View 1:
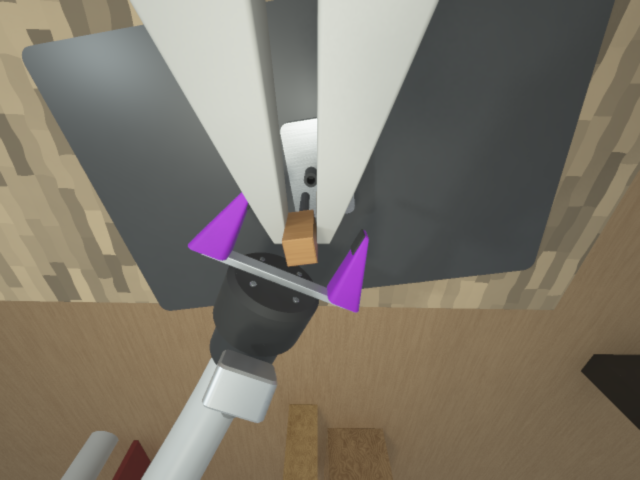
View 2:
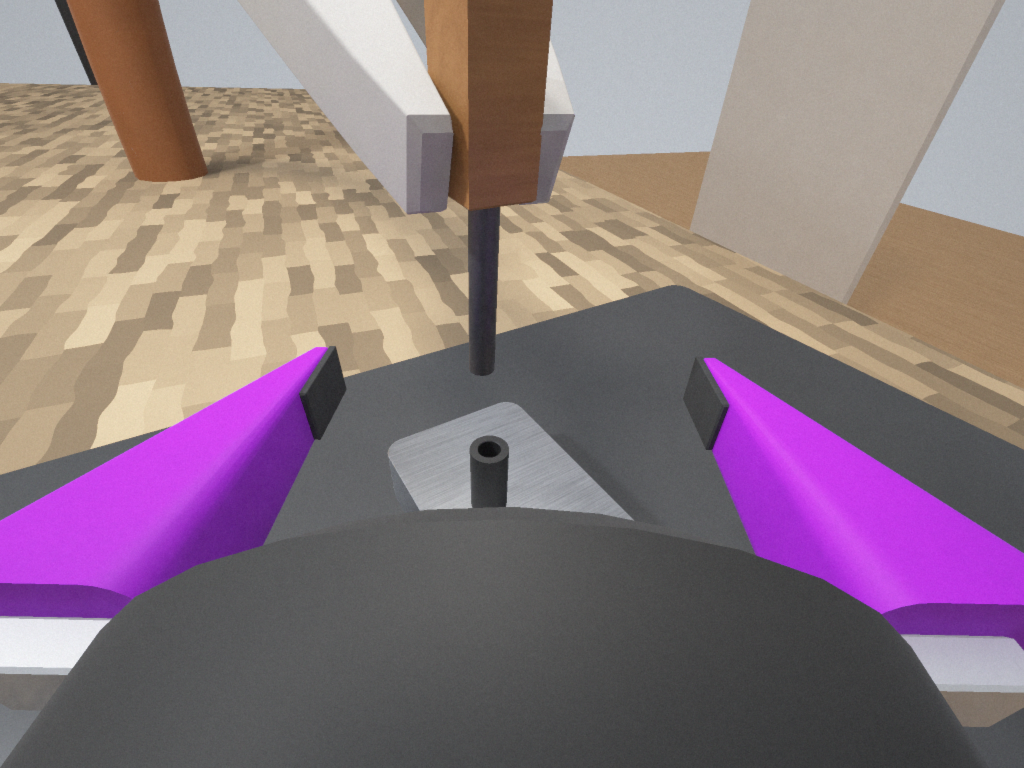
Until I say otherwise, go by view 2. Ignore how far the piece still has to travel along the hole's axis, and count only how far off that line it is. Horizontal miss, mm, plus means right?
-2.0 mm
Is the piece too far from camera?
No
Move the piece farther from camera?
Yes
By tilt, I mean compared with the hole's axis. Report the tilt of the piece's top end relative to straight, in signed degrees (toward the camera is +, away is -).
+3°
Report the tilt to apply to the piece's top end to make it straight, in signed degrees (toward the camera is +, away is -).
-3°
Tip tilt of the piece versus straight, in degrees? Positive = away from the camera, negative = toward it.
+3°
